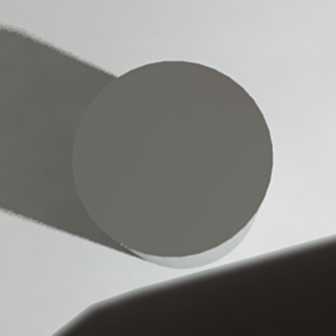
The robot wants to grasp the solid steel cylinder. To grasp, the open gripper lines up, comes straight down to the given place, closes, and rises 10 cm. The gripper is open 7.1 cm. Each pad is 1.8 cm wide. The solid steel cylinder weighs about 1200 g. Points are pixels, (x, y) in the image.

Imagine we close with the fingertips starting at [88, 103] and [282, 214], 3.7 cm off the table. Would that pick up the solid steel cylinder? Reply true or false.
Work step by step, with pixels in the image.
Way in: clear.
The fingers overlap it by 2.4 cm from their tips.
Width at the pads: 5.5 cm
Once gripped, the pads press on it head-on.
Weight: about 1200 g
Center of mass: [178, 175], 0.5 cm horizontally from the middle of where it's gripped
The pads can hold that.
Answer: true
